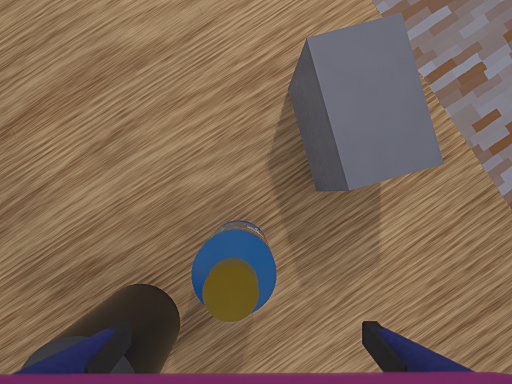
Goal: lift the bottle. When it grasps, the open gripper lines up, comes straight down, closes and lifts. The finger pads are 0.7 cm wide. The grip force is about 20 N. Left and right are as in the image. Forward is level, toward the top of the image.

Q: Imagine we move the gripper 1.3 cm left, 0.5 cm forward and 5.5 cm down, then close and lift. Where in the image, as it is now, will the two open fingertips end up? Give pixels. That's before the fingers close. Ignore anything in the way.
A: [146, 280] and [302, 280]

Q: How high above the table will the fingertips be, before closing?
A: 9.7 cm

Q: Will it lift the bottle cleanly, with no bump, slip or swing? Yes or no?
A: Yes

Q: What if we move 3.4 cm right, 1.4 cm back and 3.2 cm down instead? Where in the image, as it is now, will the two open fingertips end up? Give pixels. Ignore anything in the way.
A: [227, 332] and [406, 332]

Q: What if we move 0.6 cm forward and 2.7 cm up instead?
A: [97, 353] and [394, 352]

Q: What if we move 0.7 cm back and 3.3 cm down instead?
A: [158, 316] and [336, 315]

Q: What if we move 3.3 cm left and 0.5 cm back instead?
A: [44, 346] and [277, 345]

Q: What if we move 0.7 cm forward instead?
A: [132, 315] and [361, 315]

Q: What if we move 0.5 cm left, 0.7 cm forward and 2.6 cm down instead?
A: [142, 292] and [330, 293]

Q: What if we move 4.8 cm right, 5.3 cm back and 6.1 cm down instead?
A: [255, 375] and [404, 374]
